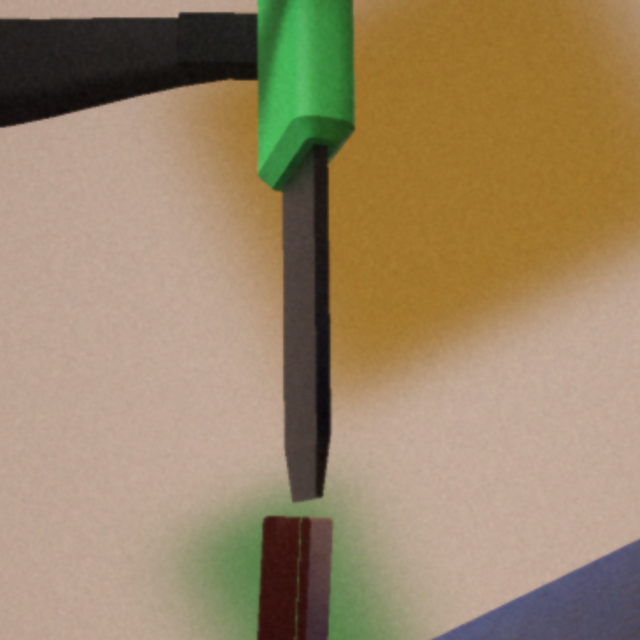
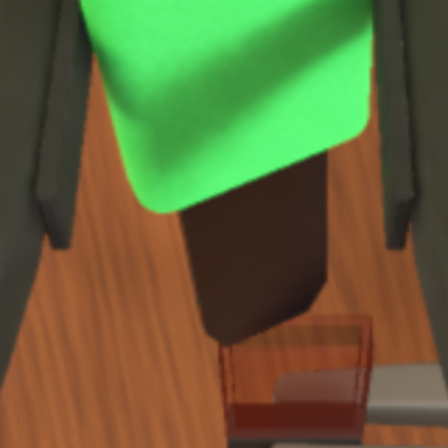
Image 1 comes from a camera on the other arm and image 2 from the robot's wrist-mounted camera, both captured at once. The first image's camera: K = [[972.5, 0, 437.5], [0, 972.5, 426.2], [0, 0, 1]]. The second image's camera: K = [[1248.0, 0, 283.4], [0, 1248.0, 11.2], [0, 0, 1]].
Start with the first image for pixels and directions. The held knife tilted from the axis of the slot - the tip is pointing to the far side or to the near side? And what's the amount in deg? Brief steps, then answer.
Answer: If it were straight, the held knife would be seen about 91° from end-on
It's seen about 93° from end-on
Its back end leans 93 - 91 = 2° to the far side, so its tip points to the near side
=> 2° to the near side
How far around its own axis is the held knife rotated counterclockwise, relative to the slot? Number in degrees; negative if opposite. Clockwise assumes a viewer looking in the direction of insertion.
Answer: +24
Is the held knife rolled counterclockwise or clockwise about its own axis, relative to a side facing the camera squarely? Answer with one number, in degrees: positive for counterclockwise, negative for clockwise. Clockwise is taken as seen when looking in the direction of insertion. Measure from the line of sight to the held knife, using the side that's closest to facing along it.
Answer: +16
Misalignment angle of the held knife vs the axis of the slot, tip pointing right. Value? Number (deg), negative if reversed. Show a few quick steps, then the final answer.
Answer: Tip at (306,500)
50 mm back along its center line: (303,134)
If it were straight, that would be at (323,130)
The difference has a component of 19.4 px left
At about 7.42 px/mm, that's 19.4 / 7.42 = 2.6 mm
Its back end leans asin(2.6 / 50) = 3° that way, so its tip points right
=> +3
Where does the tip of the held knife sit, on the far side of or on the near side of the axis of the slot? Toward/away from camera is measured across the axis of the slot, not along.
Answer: far side
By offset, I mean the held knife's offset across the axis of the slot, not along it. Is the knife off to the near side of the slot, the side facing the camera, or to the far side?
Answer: far
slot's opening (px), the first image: (300,516)
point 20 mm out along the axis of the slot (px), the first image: (307,360)
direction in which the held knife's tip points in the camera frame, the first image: [0.03, 0.99, -0.12]
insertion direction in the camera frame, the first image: [-0.03, 0.99, -0.10]
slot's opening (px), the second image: (295,334)
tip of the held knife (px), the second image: (266,326)
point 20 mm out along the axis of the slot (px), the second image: (297,259)
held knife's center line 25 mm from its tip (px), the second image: (257,240)
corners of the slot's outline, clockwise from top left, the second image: (230,324), (361,324), (362,345), (229,345)
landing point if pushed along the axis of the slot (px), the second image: (266,334)
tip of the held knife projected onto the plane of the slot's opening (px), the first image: (306,516)
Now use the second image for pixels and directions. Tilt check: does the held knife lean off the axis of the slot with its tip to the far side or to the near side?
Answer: far side
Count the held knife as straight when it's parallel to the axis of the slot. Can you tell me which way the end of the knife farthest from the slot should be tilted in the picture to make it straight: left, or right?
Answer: Right
